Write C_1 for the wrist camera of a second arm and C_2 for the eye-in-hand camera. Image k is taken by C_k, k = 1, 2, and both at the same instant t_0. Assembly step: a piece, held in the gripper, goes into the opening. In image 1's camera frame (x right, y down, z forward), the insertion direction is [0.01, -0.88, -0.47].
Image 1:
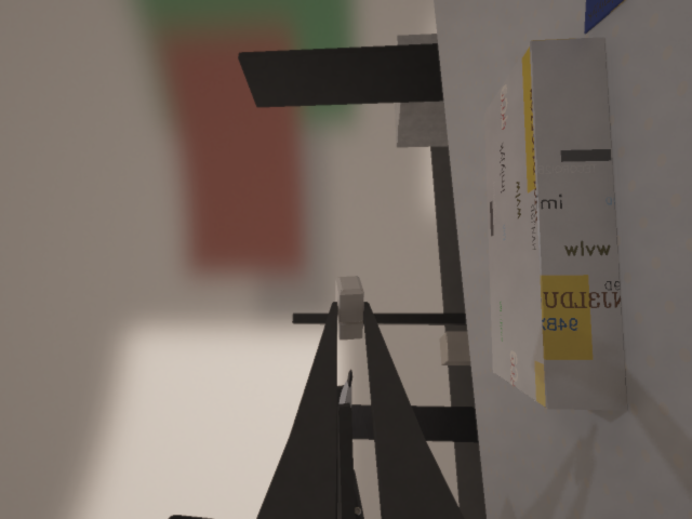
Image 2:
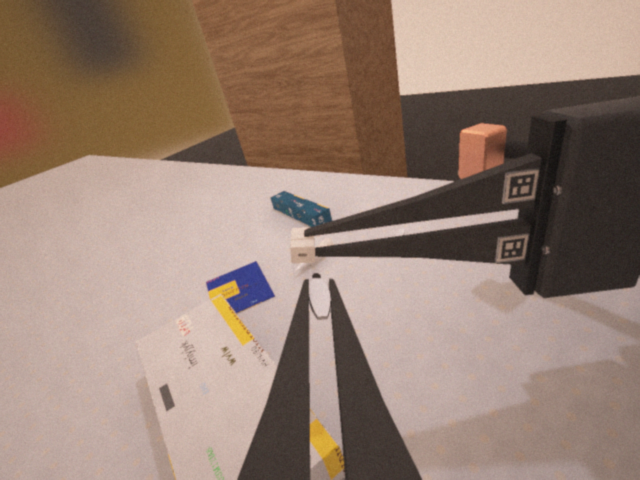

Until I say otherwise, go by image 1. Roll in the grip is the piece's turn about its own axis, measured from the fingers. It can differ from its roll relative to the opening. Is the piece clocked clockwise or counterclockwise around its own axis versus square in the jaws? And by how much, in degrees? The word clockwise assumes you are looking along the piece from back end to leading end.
Unclear from this view: somewhere between 25.0° clockwise and 5.0° counterclockwise. A closer look or another angle would help.
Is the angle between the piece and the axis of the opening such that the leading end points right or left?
right
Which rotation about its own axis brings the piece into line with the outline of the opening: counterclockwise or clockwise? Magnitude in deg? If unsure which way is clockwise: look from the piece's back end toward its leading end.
Unclear from this view: probably between 4.0° clockwise and 26.0° counterclockwise. A closer look or another angle would help.
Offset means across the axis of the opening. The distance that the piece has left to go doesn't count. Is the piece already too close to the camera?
Yes
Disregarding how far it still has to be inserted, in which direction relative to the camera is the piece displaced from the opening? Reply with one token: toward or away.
toward
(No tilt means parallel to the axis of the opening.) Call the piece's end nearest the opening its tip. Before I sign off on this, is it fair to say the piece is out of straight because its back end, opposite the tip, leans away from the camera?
No
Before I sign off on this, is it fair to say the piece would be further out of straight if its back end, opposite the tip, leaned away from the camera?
No
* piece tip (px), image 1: (351, 371)
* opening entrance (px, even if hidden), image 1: (349, 329)
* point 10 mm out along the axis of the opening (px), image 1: (348, 347)
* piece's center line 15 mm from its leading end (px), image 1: (346, 396)
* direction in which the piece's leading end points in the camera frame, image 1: [0.13, -0.90, -0.41]
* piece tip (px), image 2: (316, 273)
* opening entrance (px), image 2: (302, 255)
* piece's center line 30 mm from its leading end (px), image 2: (320, 306)
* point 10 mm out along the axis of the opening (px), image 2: (302, 265)
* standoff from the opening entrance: 17.6 mm
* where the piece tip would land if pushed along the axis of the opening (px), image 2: (315, 255)
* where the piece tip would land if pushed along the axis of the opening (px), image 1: (351, 339)
